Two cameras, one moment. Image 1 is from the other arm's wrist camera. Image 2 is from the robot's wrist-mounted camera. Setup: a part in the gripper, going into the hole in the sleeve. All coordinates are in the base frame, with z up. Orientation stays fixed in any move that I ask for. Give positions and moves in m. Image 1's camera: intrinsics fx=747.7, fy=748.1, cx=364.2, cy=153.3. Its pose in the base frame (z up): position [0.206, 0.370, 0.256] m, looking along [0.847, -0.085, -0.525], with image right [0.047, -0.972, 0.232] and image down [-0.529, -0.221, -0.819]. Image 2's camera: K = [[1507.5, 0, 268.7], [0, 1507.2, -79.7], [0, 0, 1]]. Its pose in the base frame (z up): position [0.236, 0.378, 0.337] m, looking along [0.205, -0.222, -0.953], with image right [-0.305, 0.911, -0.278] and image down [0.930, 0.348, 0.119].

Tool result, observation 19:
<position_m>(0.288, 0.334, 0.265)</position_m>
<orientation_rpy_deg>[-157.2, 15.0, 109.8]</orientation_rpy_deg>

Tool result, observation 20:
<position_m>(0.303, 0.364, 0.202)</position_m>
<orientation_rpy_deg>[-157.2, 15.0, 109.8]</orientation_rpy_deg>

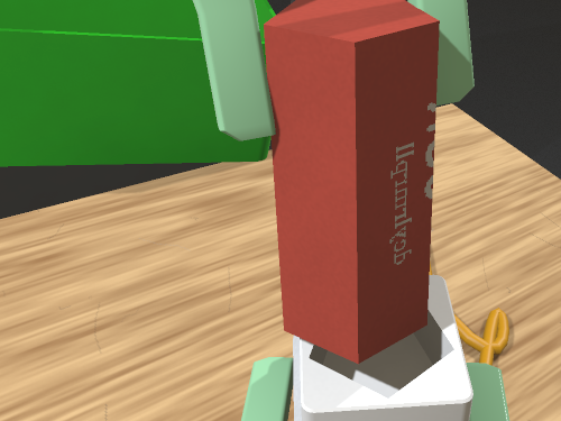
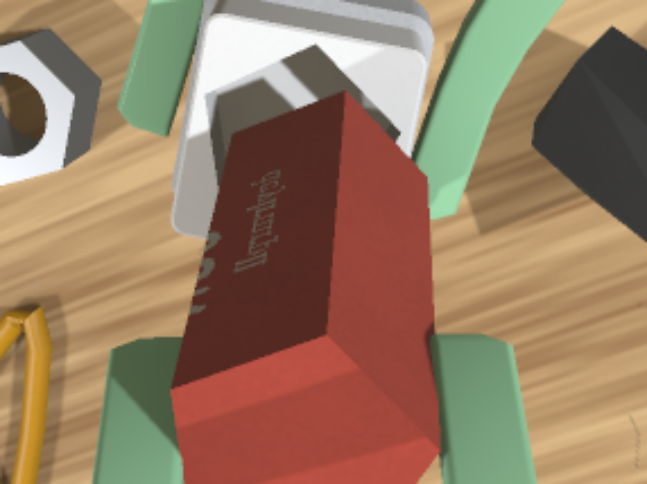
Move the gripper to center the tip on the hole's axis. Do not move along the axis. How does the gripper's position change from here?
(-0.003, -0.004, 0.001)
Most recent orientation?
[-157.2, 15.0, 109.8]
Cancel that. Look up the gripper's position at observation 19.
(0.288, 0.334, 0.265)
